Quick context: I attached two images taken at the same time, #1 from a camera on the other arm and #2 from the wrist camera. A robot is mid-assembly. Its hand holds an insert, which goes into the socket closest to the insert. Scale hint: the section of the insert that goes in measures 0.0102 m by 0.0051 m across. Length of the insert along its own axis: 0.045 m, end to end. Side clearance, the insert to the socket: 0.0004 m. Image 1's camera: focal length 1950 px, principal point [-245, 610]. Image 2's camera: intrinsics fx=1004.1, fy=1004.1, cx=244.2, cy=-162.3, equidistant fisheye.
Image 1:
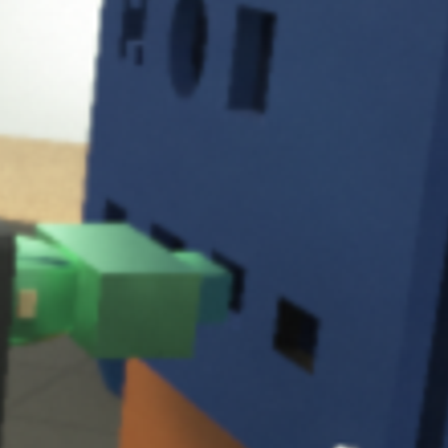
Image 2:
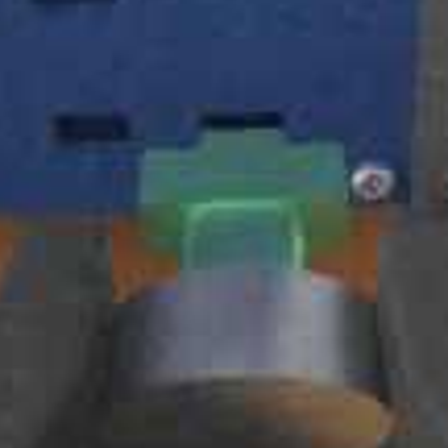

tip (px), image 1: [212, 287]
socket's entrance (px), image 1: [295, 334]
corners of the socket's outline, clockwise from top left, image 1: [278, 294], [320, 319], [312, 376], [272, 348]
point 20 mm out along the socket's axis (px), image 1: [109, 336]
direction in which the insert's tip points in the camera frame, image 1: [0.99, -0.03, 0.13]
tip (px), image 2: [244, 144]
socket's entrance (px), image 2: [242, 130]
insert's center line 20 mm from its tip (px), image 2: [244, 253]
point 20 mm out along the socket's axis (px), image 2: [242, 228]
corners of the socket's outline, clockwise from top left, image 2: [200, 114], [282, 111], [284, 146], [203, 148]
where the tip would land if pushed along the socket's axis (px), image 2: [244, 100]
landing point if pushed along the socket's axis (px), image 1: [303, 286]
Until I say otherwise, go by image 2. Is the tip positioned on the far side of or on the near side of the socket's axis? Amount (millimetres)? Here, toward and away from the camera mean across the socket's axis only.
5.2 mm to the near side
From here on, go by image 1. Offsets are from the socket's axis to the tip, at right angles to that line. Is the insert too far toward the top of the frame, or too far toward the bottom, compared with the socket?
Too far toward the top
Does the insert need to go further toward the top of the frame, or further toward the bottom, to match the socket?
Further toward the bottom
